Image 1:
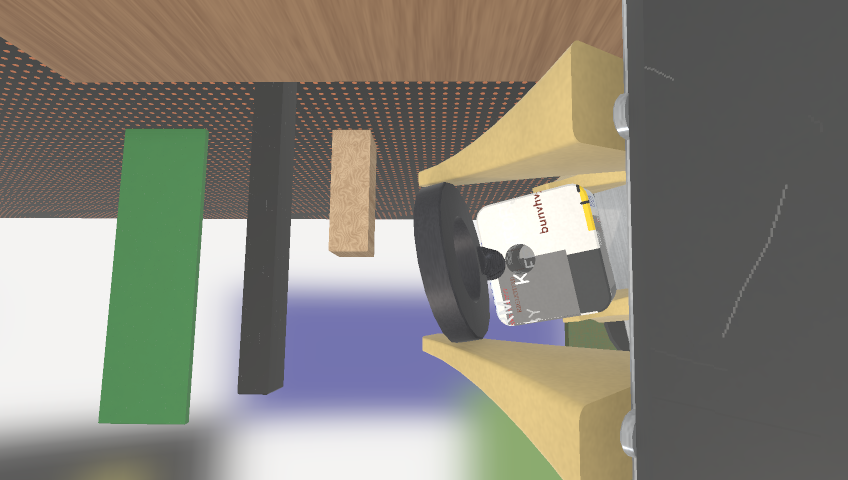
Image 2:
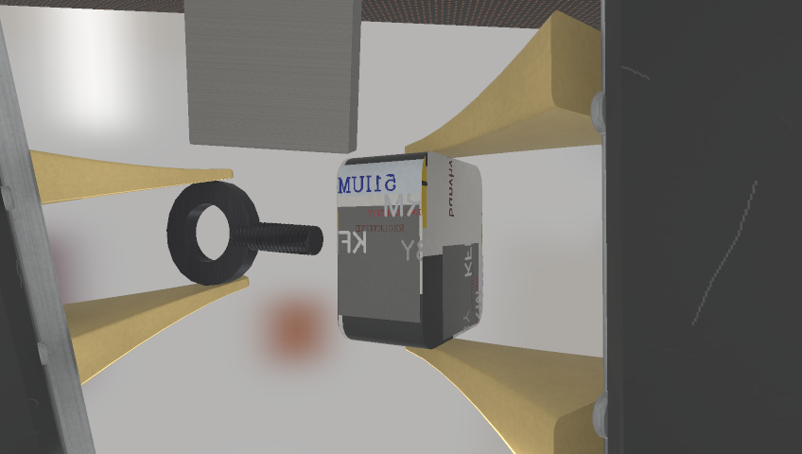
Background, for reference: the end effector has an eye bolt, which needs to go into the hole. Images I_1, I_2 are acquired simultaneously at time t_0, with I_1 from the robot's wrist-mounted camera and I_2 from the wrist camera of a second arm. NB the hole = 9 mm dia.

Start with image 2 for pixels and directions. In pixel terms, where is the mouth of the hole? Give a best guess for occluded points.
[391, 243]
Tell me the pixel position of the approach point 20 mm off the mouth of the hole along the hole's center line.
[323, 242]
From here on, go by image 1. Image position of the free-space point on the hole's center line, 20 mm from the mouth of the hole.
[501, 263]
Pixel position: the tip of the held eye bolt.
[490, 264]
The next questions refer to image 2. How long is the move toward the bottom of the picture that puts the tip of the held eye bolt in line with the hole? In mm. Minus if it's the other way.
0.4
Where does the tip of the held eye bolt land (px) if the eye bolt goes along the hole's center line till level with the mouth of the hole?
[394, 241]
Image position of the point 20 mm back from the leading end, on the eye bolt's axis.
[253, 235]
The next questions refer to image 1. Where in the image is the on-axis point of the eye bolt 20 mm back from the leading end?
[472, 263]
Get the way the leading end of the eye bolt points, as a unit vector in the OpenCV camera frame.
[0.31, 0.06, 0.95]
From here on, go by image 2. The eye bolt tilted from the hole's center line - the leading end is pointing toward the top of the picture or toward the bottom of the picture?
Down
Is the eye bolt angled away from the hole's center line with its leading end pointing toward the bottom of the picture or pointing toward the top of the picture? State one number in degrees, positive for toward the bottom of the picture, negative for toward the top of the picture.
3
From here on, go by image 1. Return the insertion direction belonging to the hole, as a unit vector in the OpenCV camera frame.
[0.41, -0.03, 0.91]
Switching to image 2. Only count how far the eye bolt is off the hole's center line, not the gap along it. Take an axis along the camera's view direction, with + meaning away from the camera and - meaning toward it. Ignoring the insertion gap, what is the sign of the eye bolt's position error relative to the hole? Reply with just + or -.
+
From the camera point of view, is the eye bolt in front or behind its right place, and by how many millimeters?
Behind, 1.7 mm
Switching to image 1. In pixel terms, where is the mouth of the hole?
[520, 259]
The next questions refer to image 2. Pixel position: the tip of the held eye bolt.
[316, 240]
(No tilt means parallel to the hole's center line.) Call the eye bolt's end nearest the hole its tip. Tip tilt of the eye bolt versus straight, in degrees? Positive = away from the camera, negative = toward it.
+7°
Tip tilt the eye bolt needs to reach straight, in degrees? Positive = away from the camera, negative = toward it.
-7°
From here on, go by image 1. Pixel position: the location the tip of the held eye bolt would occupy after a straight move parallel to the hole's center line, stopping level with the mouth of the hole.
[514, 259]
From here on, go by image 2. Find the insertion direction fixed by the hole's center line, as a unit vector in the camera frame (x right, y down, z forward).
[0.88, -0.01, -0.47]
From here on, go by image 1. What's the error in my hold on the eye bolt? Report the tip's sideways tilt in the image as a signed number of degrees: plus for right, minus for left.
-6°
